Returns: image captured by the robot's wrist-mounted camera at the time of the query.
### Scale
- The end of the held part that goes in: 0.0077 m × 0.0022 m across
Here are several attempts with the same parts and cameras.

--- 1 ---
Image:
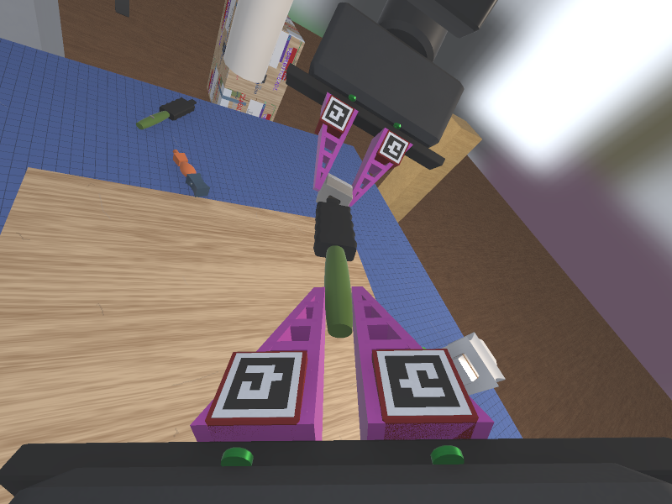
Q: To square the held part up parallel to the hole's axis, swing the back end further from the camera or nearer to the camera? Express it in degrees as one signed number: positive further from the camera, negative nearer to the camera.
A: -2
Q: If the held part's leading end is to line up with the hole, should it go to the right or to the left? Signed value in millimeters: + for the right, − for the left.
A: 1.0
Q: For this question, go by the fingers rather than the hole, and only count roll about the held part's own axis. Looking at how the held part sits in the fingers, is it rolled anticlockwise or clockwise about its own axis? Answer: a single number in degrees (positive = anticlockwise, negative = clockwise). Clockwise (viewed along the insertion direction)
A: -13
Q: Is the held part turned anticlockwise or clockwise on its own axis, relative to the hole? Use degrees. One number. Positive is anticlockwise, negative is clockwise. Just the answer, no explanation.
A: 16
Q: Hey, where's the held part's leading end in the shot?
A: (332, 199)
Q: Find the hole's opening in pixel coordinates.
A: (334, 200)
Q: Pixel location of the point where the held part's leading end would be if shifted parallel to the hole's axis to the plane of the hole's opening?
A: (332, 198)

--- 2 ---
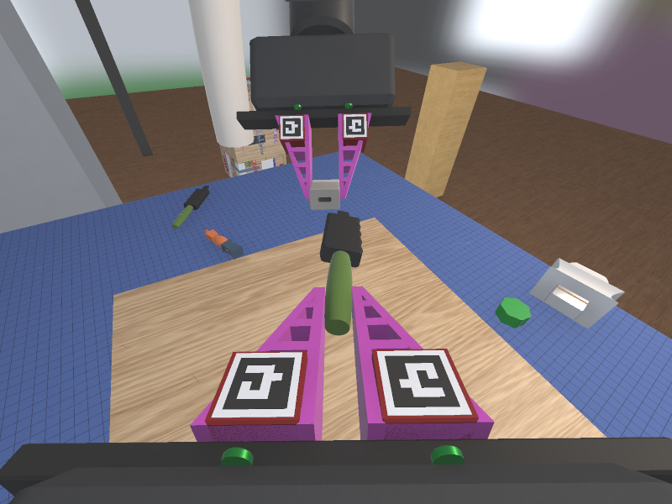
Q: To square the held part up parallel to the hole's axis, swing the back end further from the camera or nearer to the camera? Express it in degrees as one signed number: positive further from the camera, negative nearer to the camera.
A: 1
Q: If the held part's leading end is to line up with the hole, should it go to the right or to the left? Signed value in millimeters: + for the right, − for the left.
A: -12.1
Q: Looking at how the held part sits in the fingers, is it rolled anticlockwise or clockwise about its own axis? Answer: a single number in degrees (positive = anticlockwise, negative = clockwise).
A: -12
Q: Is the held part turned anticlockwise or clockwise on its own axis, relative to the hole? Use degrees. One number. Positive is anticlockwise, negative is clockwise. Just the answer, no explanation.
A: -12
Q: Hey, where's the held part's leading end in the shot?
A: (343, 212)
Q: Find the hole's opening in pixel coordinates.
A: (324, 199)
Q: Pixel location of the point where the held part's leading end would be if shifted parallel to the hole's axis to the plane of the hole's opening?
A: (342, 207)

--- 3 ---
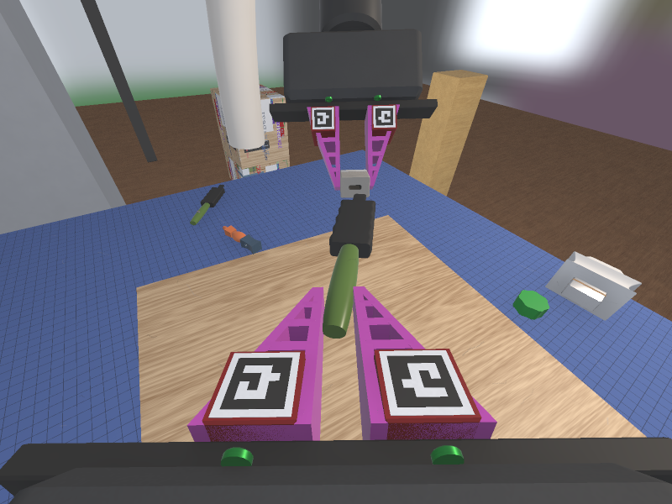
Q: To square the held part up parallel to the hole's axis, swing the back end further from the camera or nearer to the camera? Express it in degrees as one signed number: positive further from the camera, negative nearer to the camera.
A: -5
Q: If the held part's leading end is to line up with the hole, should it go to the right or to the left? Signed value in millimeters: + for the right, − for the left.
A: -1.9
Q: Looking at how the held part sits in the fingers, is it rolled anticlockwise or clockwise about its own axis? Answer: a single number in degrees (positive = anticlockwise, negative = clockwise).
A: 1
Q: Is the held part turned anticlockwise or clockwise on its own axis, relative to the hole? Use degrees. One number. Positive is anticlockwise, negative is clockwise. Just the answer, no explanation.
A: 0
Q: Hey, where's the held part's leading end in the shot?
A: (360, 195)
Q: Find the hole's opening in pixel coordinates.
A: (355, 187)
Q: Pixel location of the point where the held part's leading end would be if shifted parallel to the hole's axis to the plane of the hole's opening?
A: (357, 186)

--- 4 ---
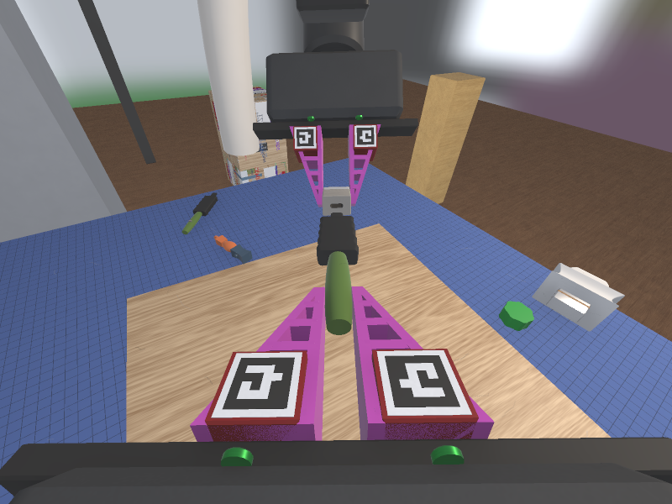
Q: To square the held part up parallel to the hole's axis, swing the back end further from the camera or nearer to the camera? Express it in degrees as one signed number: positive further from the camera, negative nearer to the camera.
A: 0
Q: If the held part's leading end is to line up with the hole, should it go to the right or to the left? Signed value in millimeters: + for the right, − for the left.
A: 0.0
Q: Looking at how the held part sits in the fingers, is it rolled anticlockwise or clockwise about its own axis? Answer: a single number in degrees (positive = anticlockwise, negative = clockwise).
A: 0
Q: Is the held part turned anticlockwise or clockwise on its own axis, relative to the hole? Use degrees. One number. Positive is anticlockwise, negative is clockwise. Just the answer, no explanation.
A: 0
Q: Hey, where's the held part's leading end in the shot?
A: (336, 213)
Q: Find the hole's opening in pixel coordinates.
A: (336, 205)
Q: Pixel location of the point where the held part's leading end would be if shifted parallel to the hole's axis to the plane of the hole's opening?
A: (336, 205)
